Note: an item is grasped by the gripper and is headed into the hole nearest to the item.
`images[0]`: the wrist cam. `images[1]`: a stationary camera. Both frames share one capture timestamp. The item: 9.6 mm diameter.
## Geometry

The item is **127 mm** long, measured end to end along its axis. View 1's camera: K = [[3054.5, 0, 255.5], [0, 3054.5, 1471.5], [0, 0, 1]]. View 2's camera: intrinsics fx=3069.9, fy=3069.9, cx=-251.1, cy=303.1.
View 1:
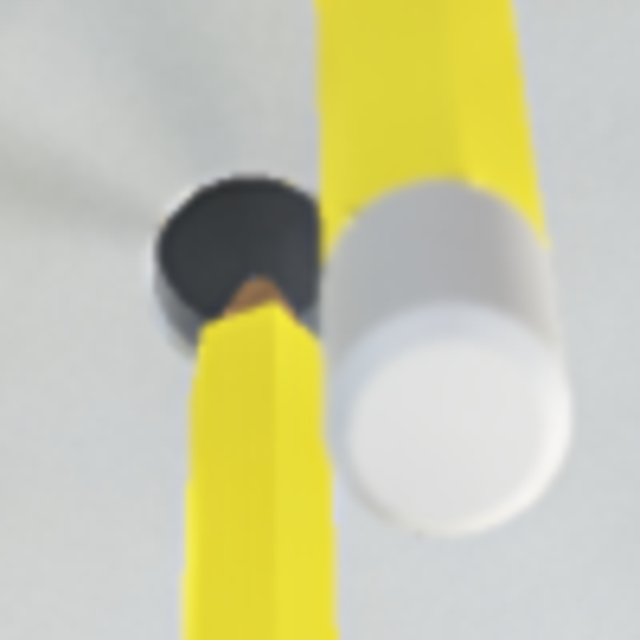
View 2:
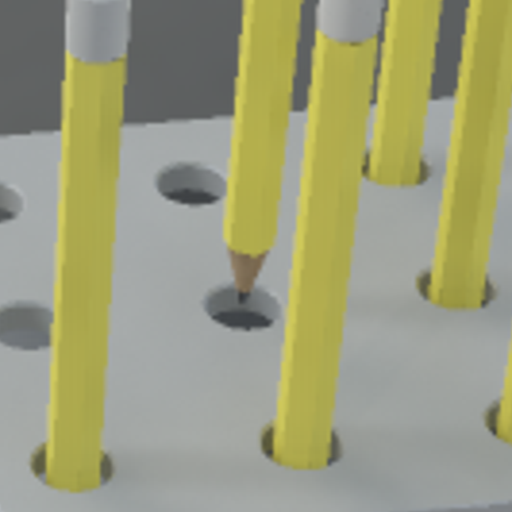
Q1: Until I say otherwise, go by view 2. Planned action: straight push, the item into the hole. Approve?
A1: Yes. It's lined up and straight, so slide it straight in.

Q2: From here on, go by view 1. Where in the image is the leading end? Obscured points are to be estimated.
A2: (259, 277)

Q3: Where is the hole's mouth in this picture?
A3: (249, 276)

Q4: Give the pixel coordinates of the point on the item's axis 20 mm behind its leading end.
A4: (259, 417)

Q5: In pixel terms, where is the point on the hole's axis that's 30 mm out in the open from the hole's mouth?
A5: (248, 498)

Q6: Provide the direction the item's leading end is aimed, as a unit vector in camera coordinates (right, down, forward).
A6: [0.00, -0.72, 0.69]

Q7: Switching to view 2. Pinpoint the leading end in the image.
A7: (242, 302)

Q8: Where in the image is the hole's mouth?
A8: (244, 305)

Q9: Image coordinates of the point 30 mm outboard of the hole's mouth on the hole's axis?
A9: (256, 168)

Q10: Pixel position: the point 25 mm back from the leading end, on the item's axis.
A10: (254, 189)

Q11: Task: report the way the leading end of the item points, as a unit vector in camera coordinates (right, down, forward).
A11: [0.02, 0.80, 0.60]

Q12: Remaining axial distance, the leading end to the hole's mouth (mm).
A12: 1 mm

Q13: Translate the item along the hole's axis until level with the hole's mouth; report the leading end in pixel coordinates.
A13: (242, 308)

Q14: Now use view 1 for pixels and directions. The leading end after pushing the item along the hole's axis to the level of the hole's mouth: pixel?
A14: (259, 268)

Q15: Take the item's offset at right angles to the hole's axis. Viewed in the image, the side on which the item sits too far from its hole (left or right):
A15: Right

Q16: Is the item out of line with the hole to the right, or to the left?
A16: right
